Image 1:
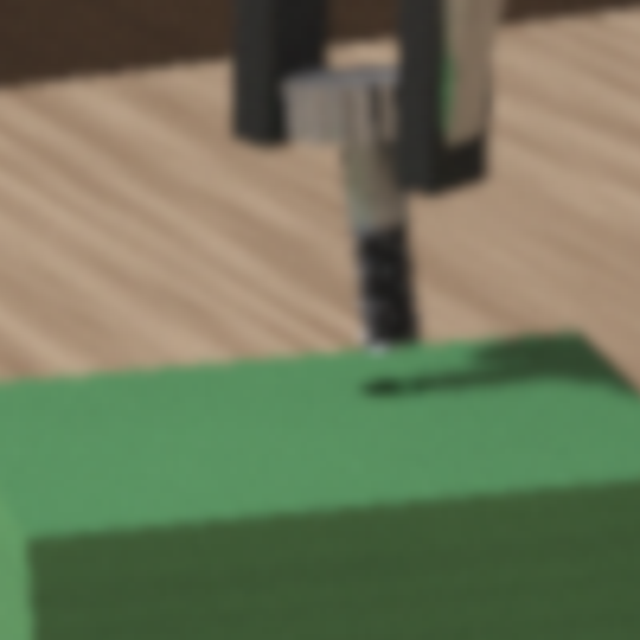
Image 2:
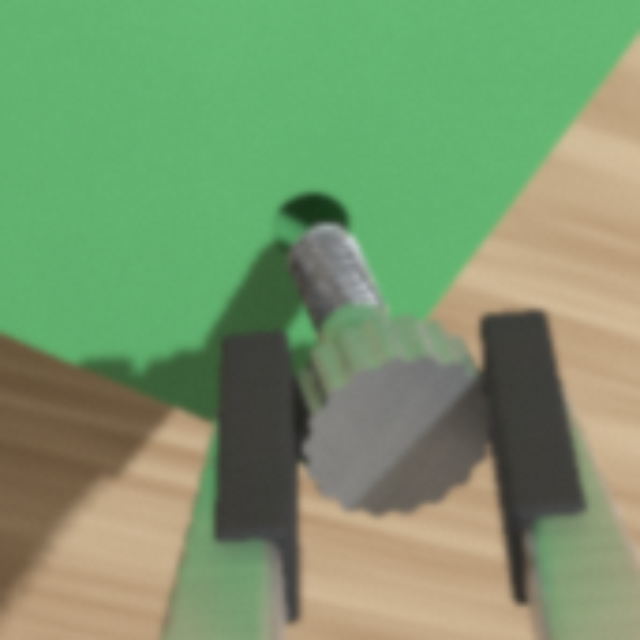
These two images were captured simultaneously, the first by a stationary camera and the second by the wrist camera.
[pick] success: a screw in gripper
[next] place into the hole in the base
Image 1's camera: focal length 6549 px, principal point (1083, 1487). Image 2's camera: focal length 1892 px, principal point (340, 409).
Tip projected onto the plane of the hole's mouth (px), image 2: (317, 231)
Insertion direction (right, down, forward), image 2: [-0.12, -0.58, 0.81]
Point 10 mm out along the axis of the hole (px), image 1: (390, 280)
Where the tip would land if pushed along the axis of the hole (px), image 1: (394, 385)
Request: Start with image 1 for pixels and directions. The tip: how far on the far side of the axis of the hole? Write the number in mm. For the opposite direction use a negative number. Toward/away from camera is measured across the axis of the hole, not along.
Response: +0.7
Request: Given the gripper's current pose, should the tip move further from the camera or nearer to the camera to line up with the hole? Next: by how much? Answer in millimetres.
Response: 0.7 mm nearer
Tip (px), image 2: (322, 255)
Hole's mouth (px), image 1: (395, 387)
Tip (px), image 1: (392, 345)
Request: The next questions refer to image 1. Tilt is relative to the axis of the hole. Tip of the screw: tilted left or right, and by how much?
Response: Right by 4°
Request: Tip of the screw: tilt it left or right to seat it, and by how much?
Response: Left by 4°
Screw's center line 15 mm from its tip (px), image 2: (368, 361)
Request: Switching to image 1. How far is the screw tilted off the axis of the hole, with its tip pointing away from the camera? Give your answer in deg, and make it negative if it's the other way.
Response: -6
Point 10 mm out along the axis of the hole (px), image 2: (324, 291)
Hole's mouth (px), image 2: (310, 227)
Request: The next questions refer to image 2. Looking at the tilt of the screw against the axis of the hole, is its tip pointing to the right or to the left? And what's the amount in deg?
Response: 7 degrees left
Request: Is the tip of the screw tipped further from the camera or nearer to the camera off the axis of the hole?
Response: Nearer
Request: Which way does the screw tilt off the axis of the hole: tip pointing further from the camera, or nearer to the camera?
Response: Nearer
